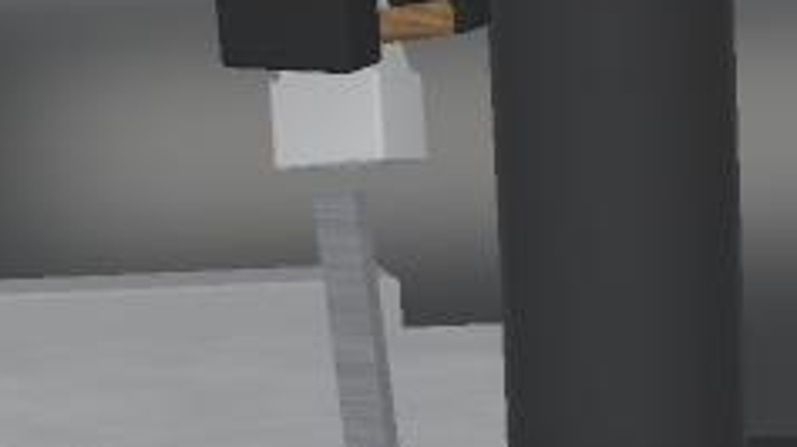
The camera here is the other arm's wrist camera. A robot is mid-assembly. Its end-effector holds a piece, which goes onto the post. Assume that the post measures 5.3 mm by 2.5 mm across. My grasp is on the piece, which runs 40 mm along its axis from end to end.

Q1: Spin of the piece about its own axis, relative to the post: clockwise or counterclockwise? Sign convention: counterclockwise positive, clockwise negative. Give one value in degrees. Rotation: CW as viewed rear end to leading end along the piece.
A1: +3
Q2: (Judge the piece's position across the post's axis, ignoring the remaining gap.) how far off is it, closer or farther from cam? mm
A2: closer, 15 mm
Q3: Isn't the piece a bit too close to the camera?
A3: Yes
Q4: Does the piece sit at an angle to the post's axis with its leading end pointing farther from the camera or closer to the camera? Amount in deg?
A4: Closer, 15 degrees
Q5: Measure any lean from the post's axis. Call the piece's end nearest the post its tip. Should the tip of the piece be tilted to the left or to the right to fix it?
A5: The tip should be tilted to the right.
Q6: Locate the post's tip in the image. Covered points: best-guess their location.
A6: (338, 189)
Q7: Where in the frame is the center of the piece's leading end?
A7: (350, 165)
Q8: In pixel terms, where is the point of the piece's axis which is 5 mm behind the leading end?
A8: (347, 115)
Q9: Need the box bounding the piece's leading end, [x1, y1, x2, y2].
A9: [272, 160, 429, 170]
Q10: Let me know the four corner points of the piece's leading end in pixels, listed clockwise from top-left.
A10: (272, 170), (383, 160), (429, 160), (321, 170)
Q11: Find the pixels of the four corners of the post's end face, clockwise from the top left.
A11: (311, 191), (323, 186), (366, 187), (354, 192)
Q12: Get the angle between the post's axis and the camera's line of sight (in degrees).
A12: 77 degrees
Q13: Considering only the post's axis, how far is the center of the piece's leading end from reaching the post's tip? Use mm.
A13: 6 mm
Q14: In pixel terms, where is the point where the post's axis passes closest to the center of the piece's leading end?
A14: (332, 138)
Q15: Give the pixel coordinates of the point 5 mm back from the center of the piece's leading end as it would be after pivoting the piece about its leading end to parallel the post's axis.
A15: (344, 116)
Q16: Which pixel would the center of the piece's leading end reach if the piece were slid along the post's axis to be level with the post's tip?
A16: (357, 220)
